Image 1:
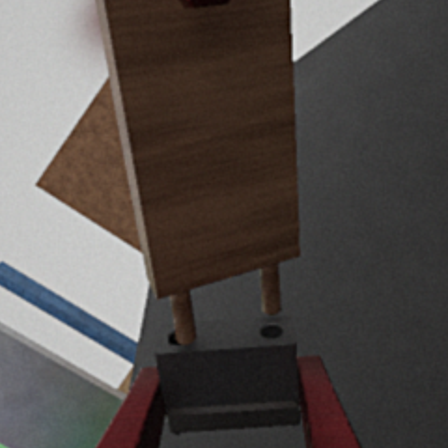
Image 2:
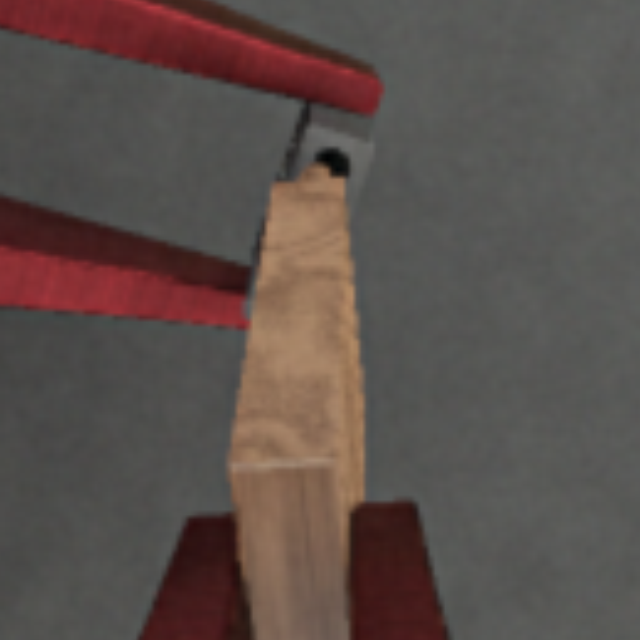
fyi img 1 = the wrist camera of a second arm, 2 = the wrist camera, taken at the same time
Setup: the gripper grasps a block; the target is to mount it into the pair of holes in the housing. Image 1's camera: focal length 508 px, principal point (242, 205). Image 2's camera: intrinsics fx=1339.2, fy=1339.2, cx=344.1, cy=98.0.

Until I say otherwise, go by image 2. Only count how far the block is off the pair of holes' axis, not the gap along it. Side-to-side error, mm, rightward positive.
2.0 mm
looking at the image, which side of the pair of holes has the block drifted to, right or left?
right
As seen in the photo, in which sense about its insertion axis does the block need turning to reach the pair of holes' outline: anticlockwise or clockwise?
clockwise
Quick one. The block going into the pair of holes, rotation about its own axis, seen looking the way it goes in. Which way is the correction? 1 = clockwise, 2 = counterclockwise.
1
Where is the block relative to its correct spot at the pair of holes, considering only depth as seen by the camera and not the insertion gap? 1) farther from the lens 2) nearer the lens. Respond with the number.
1
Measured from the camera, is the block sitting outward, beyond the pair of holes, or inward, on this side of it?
Outward
